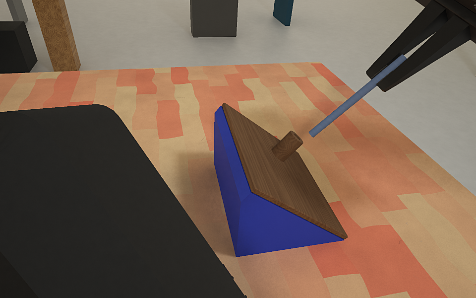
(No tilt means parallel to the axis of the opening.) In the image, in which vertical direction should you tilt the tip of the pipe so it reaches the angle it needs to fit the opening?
Down
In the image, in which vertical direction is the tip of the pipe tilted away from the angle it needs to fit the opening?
Up
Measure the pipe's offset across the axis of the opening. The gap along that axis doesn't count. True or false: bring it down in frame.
False
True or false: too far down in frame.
True
